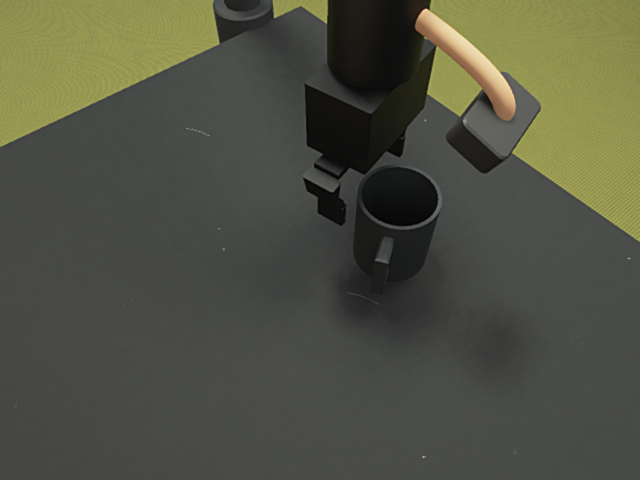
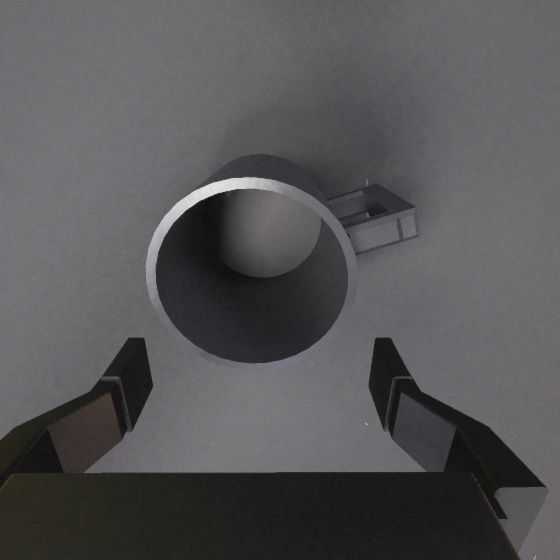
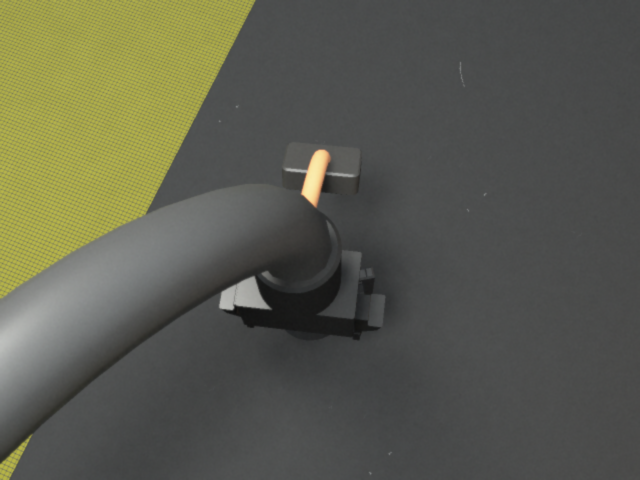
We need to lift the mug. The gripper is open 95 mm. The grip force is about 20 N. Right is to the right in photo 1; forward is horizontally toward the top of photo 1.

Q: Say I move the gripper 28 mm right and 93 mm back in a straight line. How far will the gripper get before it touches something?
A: About 16 mm
